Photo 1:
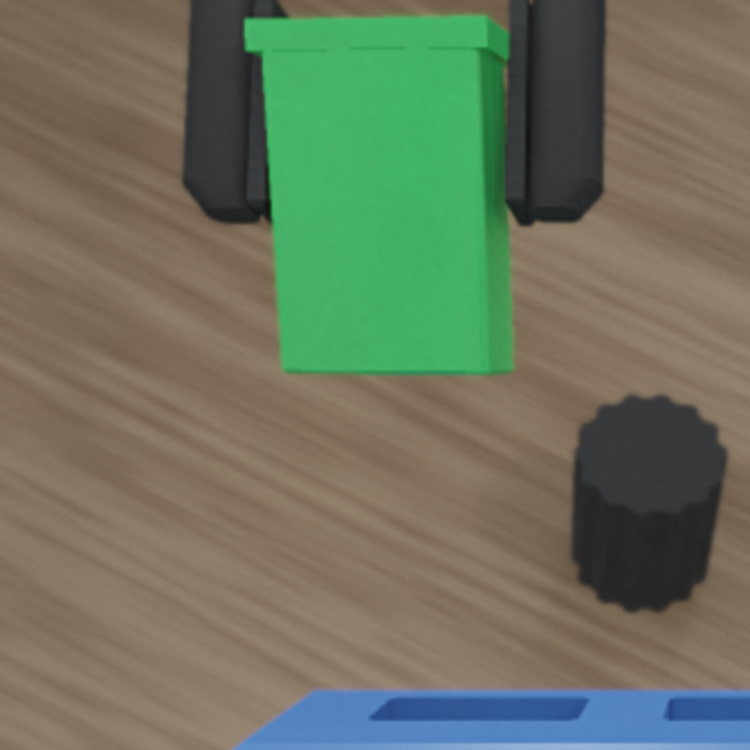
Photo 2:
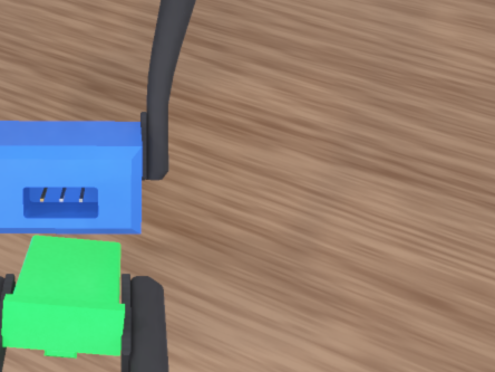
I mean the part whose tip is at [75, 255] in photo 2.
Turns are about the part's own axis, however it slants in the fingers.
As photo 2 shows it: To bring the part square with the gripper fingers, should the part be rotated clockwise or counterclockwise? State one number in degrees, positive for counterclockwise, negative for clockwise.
5.2
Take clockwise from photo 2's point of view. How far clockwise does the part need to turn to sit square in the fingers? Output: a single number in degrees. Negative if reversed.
-5.2
